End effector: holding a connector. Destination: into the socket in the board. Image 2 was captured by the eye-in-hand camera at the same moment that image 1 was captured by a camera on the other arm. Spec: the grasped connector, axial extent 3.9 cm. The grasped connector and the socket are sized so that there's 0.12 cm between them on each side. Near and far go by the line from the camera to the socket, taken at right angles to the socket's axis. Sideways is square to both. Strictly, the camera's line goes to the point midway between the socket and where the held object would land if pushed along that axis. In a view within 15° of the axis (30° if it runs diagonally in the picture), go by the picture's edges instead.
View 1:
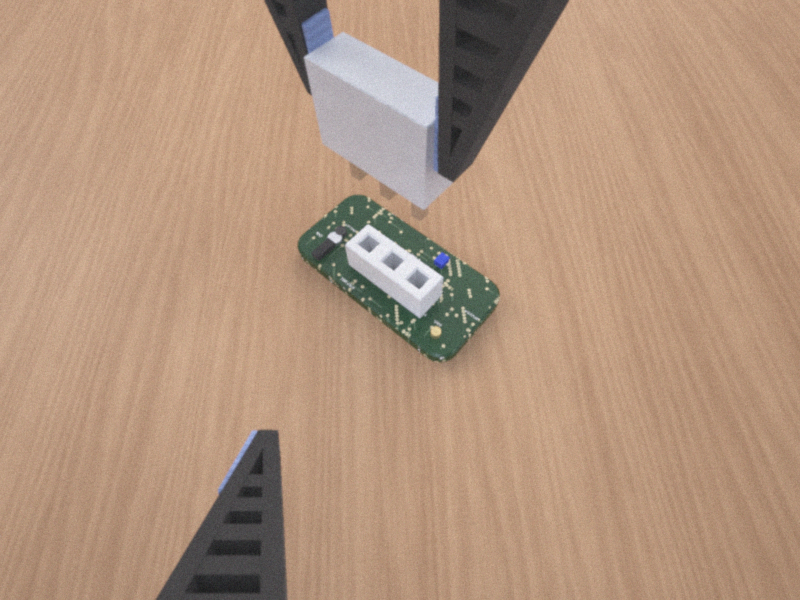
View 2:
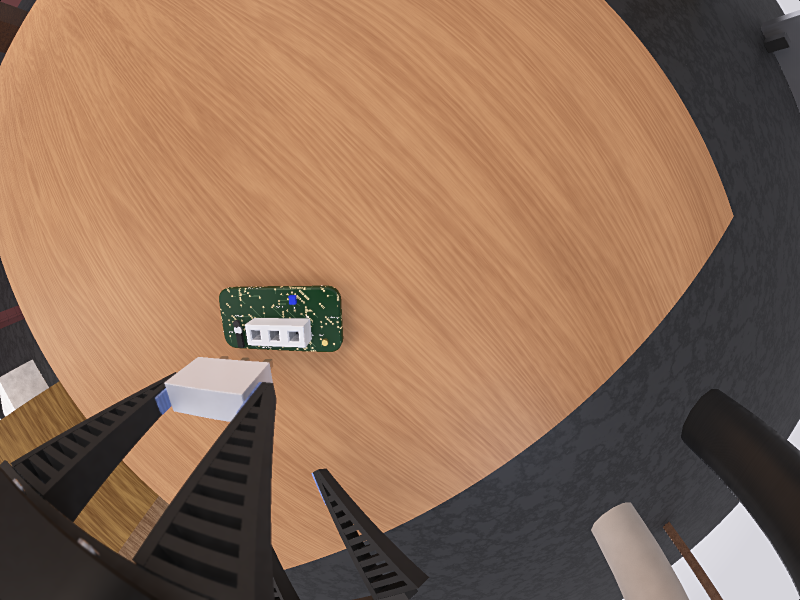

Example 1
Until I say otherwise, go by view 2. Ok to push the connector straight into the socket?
Yes. It's lined up and straight, so guide it straight in.
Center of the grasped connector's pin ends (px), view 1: (388, 194)
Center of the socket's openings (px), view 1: (393, 260)
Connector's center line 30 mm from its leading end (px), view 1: (383, 109)
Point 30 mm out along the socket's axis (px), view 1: (389, 206)
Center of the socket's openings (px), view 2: (274, 336)
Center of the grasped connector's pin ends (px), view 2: (246, 361)
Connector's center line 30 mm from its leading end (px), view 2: (215, 392)
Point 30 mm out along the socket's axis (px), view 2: (251, 357)
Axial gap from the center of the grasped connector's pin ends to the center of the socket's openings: 35 mm
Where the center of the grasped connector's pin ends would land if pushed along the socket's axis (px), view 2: (273, 335)
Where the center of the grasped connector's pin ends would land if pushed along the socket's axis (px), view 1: (392, 258)
